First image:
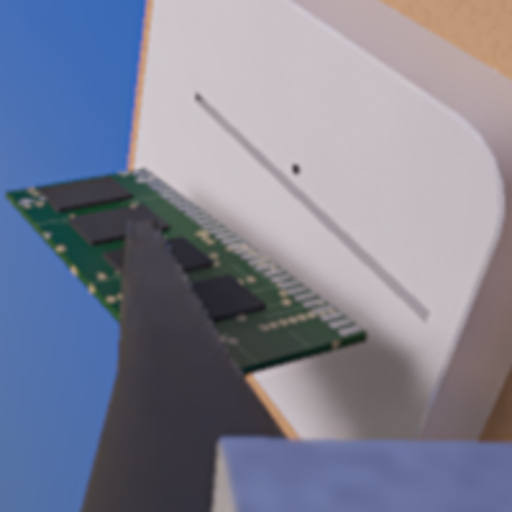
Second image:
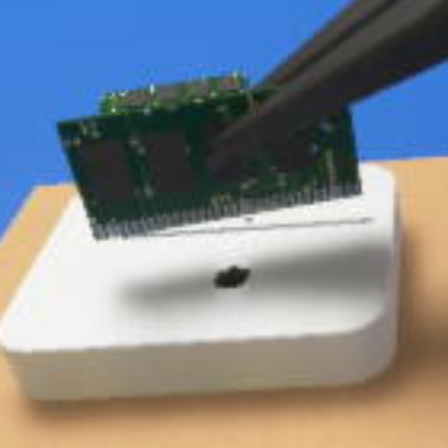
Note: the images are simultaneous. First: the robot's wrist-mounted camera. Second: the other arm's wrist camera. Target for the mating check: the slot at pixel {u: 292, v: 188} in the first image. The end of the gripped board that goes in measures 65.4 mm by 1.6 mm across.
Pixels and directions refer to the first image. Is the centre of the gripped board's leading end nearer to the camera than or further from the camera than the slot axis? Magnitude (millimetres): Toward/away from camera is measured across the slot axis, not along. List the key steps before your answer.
The first image: leading end at (237, 238), slot at (292, 188)
The second image: leading end at (231, 216), slot at (246, 228)
Let g be the gap along the axis, d the offset away from the first image's camera, and s the offset downward in the first image
s ≈ 6.2 mm
In the first image it looks 11.1 mm out along the axis: 0.83 g + 0.56 d - 0.01 s = 11.1
In the second image it looks -2.9 mm across the axis (right is positive): -0.89 d + 0.45 s = -2.9
Solving: g = 9.1 mm, d = 6.4 mm
Final answer: Further, 6.4 mm
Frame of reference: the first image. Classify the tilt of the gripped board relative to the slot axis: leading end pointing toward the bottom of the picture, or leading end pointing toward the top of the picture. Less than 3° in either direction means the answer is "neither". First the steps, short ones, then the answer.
Leading end at (237, 238)
30 mm back along its center line: (79, 272)
If it were straight, that would be at (78, 278)
The difference has a component of 5.6 px toward the top of the picture
At about 6.33 px/mm, that's 5.6 / 6.33 = 0.9 mm
Its tail end leans asin(0.9 / 30) = 2° that way, so its leading end points toward the bottom of the picture
Final answer: neither
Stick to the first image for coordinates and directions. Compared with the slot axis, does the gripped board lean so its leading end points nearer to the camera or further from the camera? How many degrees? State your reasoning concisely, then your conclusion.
If it were straight, the gripped board would be seen about 60° from end-on
It's seen about 58° from end-on
Its tail end leans 60 - 58 = 2° nearer to the camera, so its leading end points further from the camera
Final answer: Further, 2°
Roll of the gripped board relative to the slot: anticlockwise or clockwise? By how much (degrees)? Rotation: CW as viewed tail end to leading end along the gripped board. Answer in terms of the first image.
Anticlockwise, 12°
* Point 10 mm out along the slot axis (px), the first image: (242, 199)
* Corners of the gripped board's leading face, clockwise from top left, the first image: (149, 169), (363, 327), (361, 337), (149, 176)
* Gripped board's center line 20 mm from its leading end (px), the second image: (213, 142)
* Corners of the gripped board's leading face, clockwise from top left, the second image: (101, 237), (357, 193), (358, 196), (100, 241)
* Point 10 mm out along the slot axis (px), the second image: (238, 195)
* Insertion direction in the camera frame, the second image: [0.09, 0.78, 0.62]
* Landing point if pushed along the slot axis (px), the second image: (239, 248)
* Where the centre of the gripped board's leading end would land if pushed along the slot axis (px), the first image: (281, 227)
